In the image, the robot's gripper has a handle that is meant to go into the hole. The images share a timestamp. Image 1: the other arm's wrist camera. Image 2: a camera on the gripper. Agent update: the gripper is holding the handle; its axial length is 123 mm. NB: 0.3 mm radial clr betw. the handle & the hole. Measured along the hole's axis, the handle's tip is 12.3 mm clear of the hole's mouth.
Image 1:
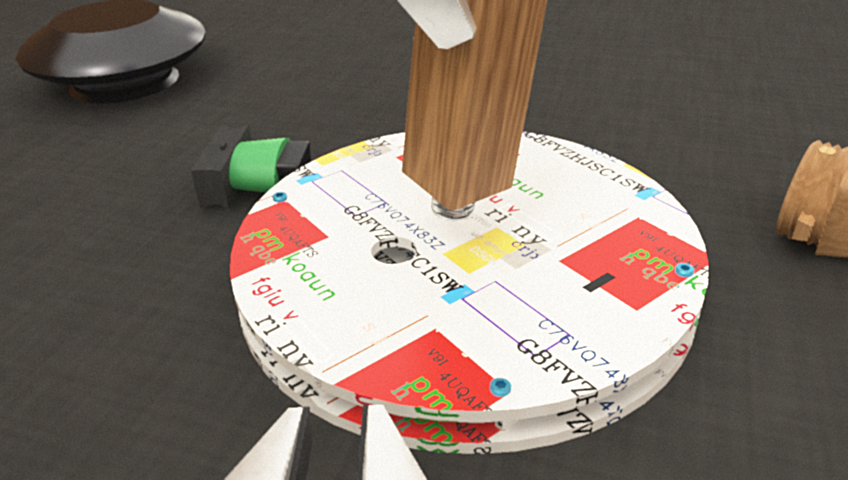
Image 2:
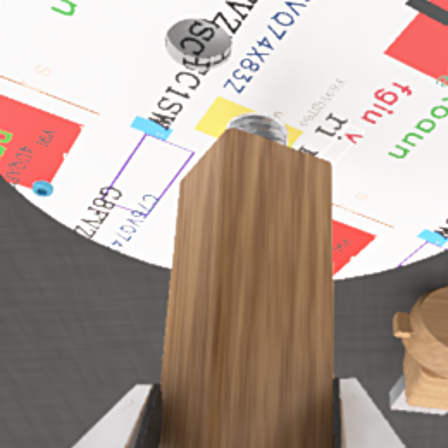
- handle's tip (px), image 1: [452, 209]
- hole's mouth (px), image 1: [393, 250]
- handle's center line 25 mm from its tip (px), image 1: [460, 149]
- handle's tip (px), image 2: [256, 130]
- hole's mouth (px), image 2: [198, 44]
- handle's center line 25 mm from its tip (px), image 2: [253, 215]
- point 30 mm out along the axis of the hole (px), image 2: [187, 133]
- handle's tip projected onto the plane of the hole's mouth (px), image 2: [258, 96]
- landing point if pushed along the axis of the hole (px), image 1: [452, 237]
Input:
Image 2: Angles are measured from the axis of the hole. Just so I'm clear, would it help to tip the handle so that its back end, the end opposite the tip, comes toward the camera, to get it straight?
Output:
Yes
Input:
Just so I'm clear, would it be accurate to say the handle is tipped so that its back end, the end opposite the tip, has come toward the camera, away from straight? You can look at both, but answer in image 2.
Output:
No
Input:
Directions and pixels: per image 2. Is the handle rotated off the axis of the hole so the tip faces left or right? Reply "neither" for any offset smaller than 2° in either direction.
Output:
neither
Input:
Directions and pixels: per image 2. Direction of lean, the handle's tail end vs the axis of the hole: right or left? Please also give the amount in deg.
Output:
1° right
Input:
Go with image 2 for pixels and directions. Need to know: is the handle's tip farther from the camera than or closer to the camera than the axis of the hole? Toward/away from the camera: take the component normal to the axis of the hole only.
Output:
farther
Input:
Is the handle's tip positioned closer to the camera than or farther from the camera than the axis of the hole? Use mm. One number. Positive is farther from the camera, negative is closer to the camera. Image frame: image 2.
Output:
15.3
